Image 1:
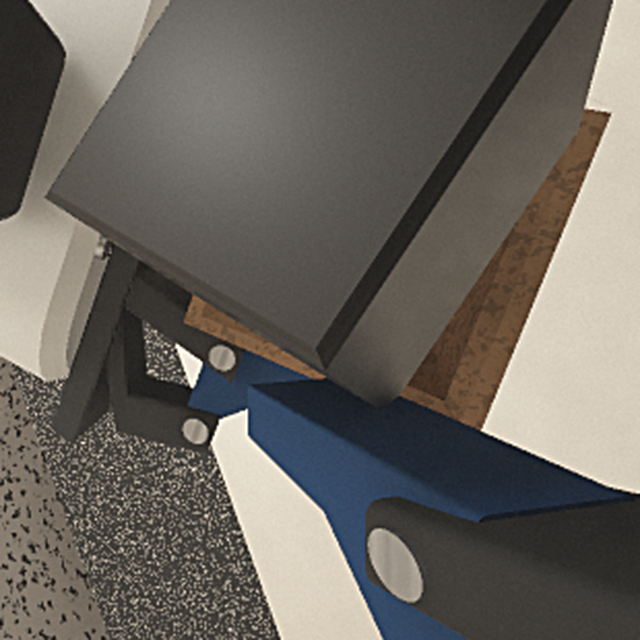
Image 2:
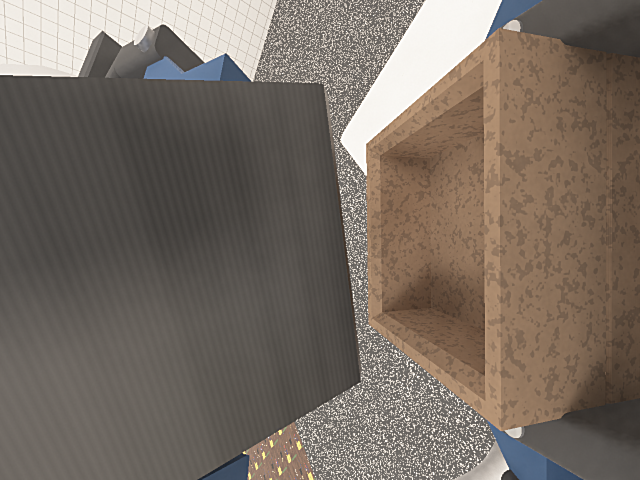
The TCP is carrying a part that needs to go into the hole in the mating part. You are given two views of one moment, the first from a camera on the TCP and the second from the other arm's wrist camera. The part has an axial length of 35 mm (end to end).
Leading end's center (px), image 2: (300, 235)
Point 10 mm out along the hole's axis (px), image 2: (360, 234)

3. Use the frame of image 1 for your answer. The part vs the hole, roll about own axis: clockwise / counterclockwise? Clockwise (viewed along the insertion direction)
Clockwise

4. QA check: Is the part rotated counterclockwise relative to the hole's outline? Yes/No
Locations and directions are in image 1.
No

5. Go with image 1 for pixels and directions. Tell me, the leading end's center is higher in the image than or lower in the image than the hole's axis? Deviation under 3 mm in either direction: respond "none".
none

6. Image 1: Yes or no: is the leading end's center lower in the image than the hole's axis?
No

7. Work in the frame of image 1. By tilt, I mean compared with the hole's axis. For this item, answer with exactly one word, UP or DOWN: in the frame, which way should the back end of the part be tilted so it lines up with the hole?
DOWN

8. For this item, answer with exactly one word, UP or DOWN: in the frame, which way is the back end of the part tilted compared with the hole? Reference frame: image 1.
UP
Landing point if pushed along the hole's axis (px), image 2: (419, 233)

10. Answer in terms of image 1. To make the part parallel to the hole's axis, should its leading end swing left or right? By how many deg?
8.9 deg left

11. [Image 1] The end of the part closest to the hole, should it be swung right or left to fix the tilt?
It should be swung left.
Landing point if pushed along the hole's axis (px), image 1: (338, 225)
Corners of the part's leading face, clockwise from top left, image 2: (257, 140), (328, 96), (361, 368), (288, 301)
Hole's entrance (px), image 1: (365, 233)

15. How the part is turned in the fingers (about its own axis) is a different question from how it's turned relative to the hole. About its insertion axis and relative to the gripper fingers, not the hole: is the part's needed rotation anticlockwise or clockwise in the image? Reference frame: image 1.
anticlockwise

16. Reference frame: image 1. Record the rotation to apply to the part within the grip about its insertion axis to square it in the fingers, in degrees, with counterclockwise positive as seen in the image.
+24.9°
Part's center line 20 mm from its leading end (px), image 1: (309, 153)
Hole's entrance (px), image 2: (408, 233)
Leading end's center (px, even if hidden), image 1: (343, 218)

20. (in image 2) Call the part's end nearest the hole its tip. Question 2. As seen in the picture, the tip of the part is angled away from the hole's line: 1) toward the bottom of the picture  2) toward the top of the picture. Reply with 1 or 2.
2

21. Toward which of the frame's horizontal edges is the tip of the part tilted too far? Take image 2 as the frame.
Toward the top edge
